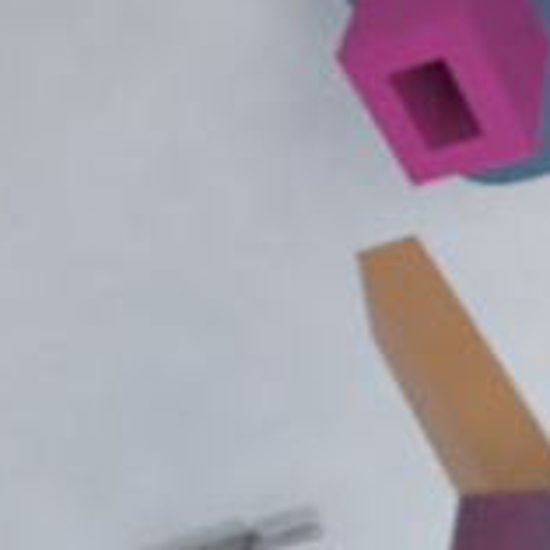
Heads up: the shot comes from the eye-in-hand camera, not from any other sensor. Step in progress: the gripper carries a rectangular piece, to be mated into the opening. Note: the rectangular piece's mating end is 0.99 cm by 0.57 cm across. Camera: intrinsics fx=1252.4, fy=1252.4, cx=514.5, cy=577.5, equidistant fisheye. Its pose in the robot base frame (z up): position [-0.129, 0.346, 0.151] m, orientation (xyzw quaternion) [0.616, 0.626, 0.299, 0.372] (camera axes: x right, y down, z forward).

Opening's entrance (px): (436, 105)
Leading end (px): (392, 285)
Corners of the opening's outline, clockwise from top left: (385, 75), (443, 56), (486, 135), (429, 152)
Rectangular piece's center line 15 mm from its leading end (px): (449, 382)
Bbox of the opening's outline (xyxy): [385, 56, 486, 152]
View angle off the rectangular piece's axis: 38°
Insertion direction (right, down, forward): [0.10, -0.83, 0.54]
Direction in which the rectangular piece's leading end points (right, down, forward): [-0.38, -0.69, 0.61]
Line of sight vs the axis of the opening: 36°
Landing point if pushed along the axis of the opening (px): (435, 110)
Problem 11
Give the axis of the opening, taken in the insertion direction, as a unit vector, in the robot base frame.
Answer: [0.00, 0.00, -1.00]
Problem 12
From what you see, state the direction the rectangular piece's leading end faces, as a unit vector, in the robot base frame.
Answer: [0.11, -0.47, -0.87]
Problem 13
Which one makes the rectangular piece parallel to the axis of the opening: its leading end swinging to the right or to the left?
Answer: Right
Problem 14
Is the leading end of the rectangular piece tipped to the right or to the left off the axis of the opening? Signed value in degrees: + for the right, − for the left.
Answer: -25
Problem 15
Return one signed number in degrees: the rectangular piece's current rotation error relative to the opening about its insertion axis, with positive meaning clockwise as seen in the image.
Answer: 19
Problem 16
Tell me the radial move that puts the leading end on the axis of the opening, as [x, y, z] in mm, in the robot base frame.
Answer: [-0.7, 0.2, 0.0]
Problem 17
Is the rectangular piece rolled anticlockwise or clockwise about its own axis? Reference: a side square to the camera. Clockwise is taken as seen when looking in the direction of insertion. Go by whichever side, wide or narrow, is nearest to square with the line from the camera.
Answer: Clockwise
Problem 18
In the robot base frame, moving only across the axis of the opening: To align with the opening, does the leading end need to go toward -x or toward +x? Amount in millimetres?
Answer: -x, 0.7 mm
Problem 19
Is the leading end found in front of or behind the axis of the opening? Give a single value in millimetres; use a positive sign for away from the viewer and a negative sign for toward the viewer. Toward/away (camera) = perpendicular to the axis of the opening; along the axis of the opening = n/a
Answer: 0.7
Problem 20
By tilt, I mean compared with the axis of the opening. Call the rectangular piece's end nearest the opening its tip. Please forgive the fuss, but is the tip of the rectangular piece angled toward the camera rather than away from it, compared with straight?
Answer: No
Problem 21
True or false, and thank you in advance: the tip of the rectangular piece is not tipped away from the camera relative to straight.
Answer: False
